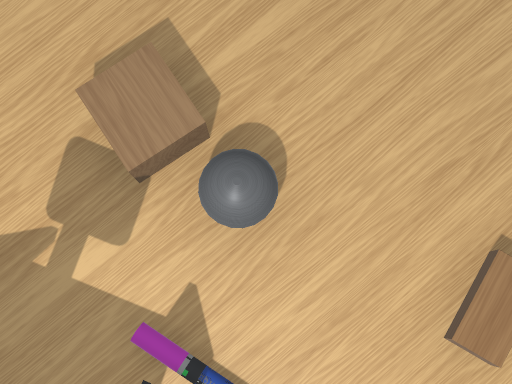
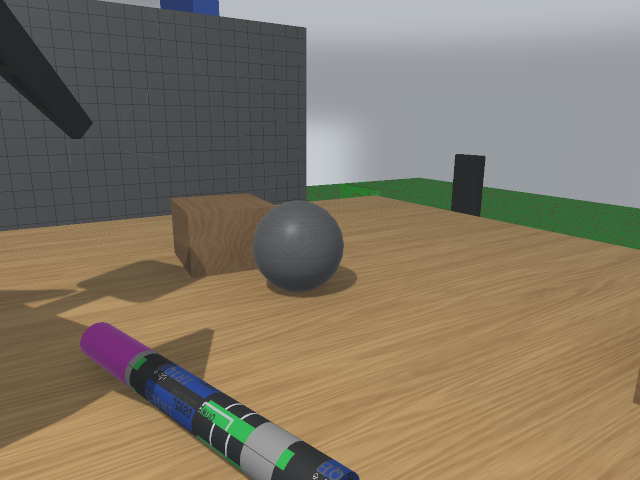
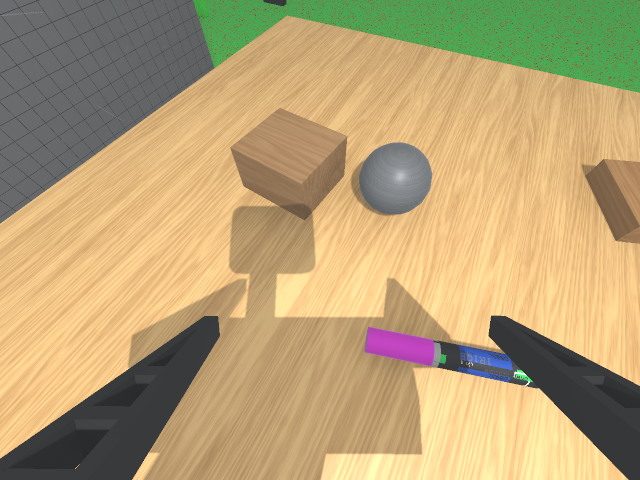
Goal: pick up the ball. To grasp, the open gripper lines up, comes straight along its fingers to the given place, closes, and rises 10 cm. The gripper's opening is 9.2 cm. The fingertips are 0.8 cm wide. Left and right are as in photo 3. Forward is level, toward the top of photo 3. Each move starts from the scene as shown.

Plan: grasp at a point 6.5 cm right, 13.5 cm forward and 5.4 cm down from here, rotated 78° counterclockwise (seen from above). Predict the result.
It slips out as the fingers close.

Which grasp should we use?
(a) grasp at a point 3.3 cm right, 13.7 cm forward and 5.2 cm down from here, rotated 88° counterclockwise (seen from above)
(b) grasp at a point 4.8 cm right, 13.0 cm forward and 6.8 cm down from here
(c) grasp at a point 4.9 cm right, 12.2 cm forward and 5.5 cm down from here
(b)

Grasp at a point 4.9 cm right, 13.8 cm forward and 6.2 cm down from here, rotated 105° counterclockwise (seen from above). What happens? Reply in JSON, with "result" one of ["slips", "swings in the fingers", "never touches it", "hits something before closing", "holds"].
{"result": "holds"}

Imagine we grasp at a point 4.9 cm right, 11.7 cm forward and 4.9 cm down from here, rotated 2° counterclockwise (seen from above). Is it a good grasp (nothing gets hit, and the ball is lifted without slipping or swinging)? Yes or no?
No

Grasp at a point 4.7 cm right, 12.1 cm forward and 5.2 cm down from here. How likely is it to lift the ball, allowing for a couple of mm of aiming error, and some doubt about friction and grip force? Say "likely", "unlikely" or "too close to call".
unlikely

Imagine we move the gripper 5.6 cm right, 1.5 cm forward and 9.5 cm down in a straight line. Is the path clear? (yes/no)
no
